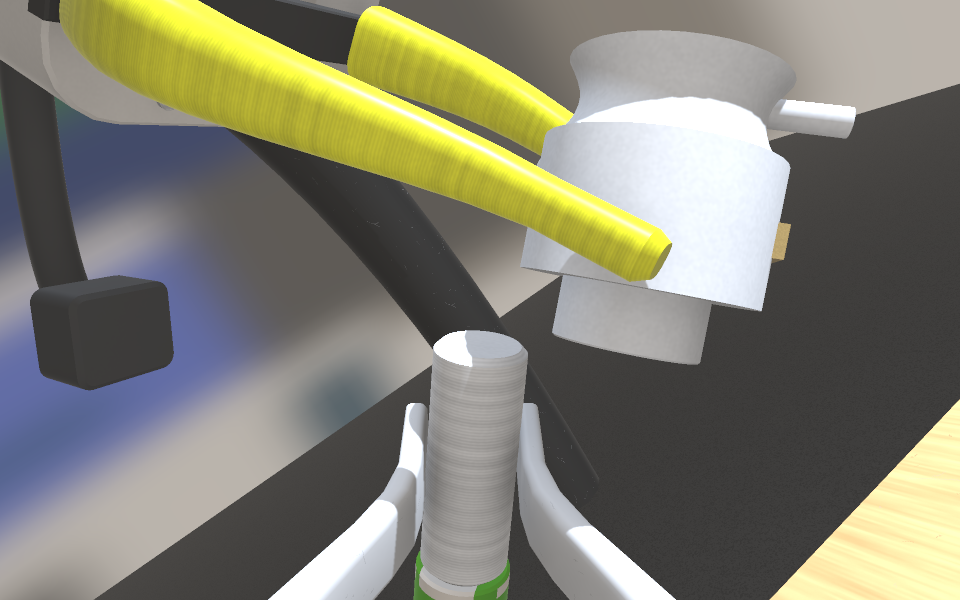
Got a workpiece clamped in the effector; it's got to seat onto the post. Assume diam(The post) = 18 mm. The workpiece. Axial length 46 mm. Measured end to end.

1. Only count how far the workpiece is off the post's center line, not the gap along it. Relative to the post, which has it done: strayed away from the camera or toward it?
toward
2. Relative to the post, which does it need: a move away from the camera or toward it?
away
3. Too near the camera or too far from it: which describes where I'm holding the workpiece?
Too near the camera.
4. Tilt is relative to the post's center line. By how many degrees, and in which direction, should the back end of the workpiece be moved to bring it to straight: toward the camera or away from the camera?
14°, toward the camera
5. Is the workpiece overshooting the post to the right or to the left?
right
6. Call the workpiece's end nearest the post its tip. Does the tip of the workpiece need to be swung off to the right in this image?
Yes.
